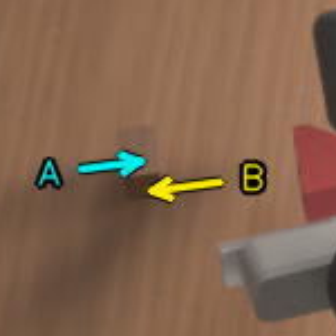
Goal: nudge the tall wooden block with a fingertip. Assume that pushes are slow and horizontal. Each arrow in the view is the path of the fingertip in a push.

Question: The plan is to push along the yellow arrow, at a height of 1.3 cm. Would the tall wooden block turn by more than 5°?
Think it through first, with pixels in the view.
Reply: The push goes from [220, 182] to [152, 191].
In the view, it goes mostly left.
The center of mass is at [139, 165]. Projected to the push's height, it's at [140, 172].
The push's line passes below the center of mass.
Pushing left, below the center of mass, turns it clockwise.
Answer: Yes
